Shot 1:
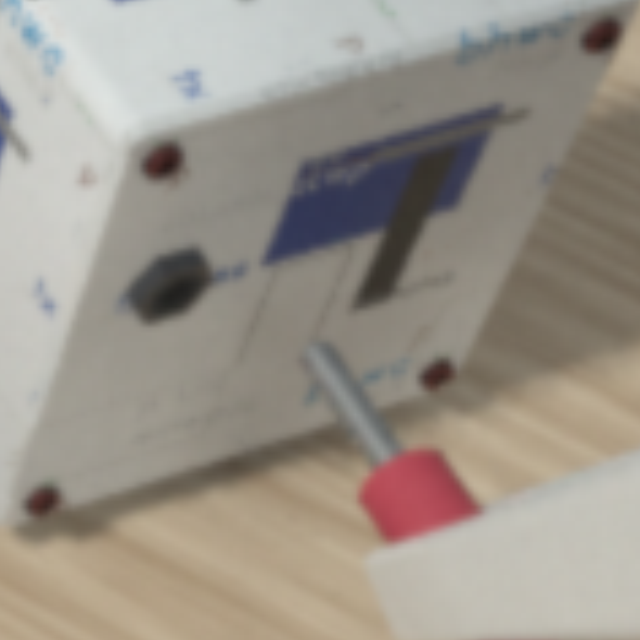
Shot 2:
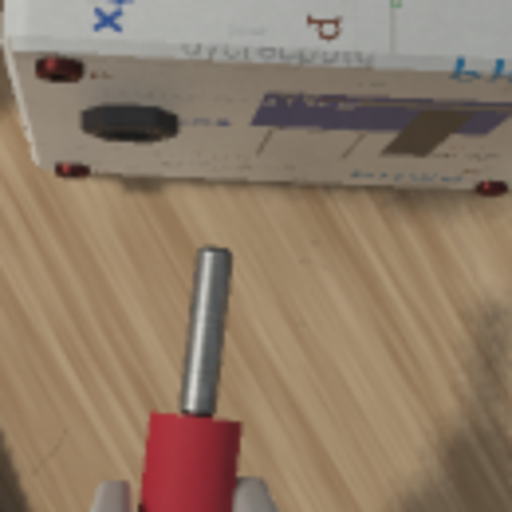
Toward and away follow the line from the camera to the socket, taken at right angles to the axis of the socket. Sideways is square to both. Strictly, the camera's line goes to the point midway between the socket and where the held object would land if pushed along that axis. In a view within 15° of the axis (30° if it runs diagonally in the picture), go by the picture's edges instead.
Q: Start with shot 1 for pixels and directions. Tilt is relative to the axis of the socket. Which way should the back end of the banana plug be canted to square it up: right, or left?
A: It should be canted right.
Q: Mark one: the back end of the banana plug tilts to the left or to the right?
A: left
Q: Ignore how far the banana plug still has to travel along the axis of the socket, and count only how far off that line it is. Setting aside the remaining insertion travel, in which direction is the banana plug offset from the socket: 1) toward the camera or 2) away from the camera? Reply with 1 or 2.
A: 2
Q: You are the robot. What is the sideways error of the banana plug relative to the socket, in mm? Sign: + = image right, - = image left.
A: +8 mm
